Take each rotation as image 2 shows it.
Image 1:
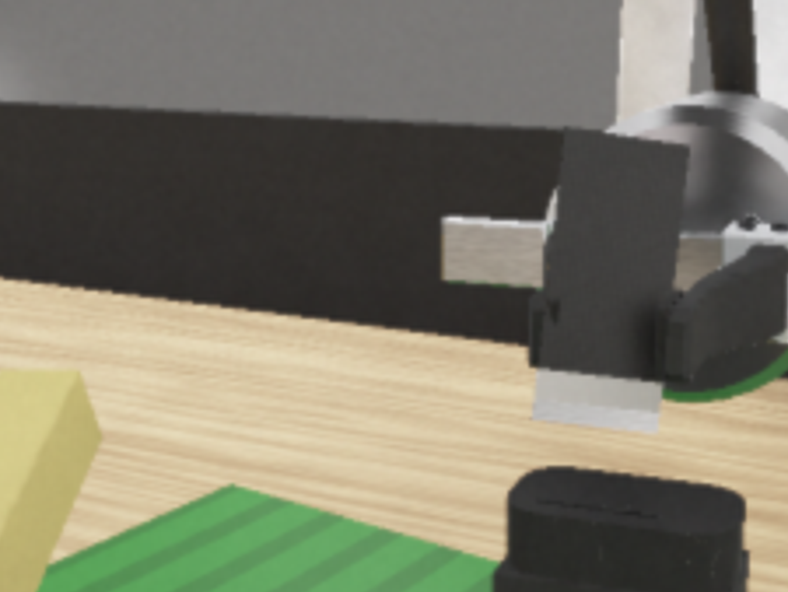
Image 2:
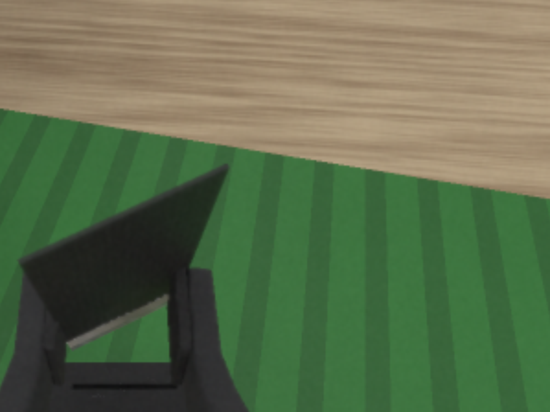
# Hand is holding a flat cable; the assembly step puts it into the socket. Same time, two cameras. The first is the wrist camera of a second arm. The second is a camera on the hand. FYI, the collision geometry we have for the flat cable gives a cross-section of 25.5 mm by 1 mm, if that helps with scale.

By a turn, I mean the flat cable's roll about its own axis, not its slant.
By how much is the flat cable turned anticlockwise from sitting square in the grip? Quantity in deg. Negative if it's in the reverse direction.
26
